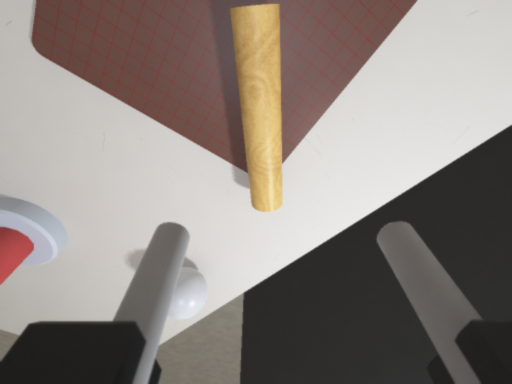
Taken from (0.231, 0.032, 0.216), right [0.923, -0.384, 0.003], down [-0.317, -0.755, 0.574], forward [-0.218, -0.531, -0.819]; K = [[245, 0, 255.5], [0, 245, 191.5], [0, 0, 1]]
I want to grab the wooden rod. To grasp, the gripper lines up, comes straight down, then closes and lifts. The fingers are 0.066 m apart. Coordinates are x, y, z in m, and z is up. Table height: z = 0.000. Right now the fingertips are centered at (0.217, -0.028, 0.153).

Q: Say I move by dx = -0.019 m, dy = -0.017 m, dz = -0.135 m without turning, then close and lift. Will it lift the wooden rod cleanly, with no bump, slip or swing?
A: Yes

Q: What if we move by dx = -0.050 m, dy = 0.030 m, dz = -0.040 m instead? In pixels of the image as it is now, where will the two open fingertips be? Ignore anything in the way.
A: (82, 158) and (223, 158)

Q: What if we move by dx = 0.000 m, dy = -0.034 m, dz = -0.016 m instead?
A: (234, 255) and (371, 255)
